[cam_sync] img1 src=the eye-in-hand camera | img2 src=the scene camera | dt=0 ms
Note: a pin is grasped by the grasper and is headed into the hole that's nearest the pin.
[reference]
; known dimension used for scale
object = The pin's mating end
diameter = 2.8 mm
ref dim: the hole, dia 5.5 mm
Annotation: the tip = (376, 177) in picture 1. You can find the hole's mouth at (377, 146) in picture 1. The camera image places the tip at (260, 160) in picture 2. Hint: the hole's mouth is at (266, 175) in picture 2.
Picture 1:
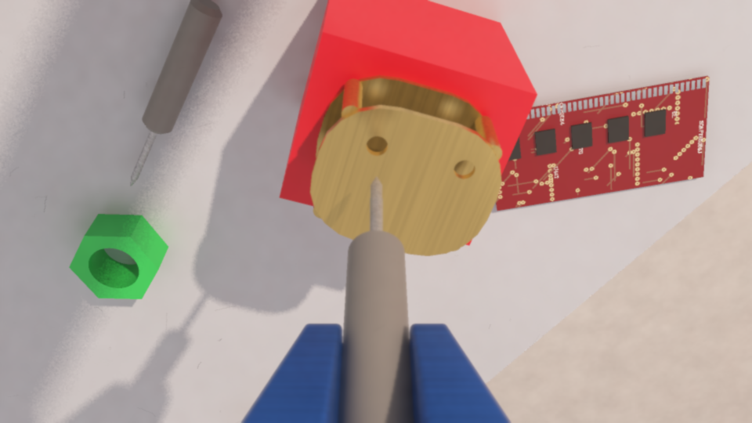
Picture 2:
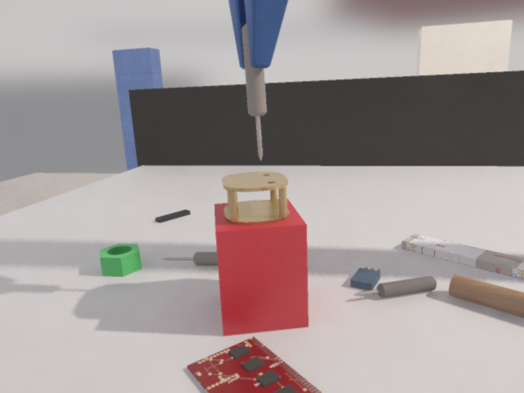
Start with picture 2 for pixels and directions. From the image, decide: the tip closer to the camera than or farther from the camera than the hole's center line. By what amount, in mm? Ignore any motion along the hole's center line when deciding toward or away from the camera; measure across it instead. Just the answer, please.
closer, 1.3 mm
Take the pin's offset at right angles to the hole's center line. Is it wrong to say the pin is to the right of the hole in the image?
Yes
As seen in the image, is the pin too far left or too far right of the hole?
Too far left
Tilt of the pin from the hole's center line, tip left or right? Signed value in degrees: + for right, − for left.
1
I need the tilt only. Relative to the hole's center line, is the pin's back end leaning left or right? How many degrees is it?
left, 1°
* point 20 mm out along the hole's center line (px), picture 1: (377, 184)
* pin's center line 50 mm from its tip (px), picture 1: (376, 314)
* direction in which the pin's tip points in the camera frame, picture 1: [0.00, -0.55, 0.83]
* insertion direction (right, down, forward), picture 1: [0.00, -0.53, 0.85]
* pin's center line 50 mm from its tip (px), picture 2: (255, 81)
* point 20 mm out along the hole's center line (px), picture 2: (265, 144)
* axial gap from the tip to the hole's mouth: 9.8 mm
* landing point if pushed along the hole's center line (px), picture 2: (261, 175)
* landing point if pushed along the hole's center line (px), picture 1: (376, 158)
